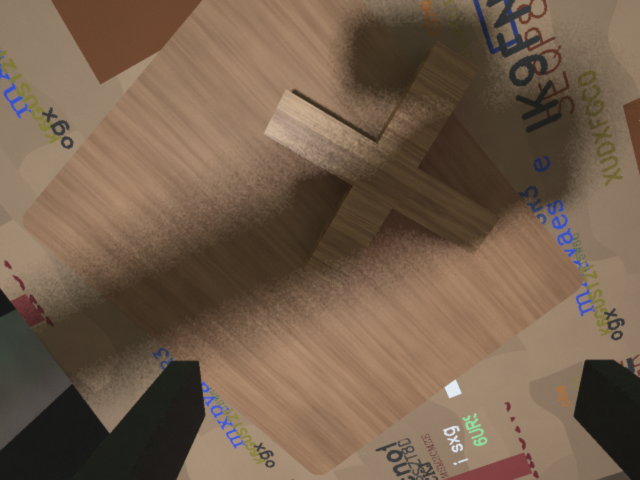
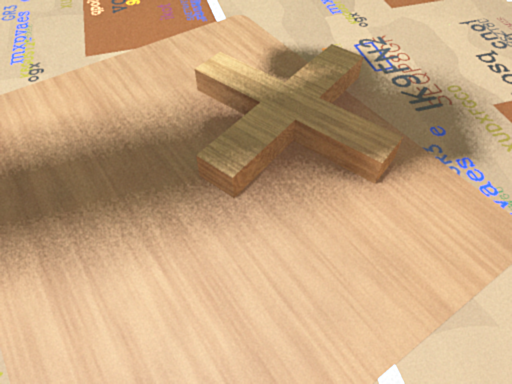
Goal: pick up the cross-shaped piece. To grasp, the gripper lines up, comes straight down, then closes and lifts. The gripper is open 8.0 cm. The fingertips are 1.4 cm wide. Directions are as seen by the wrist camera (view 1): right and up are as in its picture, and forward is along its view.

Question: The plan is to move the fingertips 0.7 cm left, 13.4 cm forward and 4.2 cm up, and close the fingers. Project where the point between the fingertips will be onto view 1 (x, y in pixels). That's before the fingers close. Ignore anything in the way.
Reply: (332, 223)

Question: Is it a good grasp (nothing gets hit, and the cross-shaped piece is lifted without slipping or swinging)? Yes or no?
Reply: No
